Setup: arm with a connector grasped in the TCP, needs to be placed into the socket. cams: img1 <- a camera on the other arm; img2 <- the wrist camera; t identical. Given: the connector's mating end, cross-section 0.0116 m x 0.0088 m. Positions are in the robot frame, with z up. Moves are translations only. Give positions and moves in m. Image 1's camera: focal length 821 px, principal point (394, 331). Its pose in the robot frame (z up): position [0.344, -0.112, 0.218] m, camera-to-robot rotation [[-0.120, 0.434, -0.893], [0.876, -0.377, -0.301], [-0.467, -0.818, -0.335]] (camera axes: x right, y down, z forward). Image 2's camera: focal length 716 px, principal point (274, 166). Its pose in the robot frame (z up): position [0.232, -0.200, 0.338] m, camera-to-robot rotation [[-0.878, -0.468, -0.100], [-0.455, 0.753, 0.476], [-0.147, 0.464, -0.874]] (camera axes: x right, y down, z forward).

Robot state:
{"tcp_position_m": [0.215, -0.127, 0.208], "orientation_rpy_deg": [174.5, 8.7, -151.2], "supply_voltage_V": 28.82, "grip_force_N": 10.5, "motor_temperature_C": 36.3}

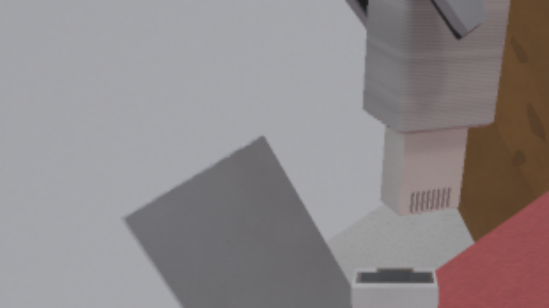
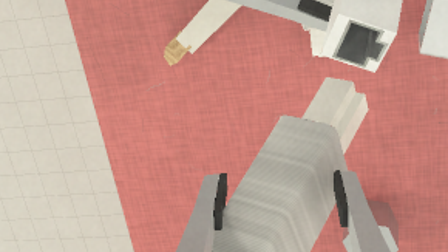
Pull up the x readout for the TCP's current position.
0.215 m
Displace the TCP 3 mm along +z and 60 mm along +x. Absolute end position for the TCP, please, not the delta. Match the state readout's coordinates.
[0.275, -0.127, 0.211]
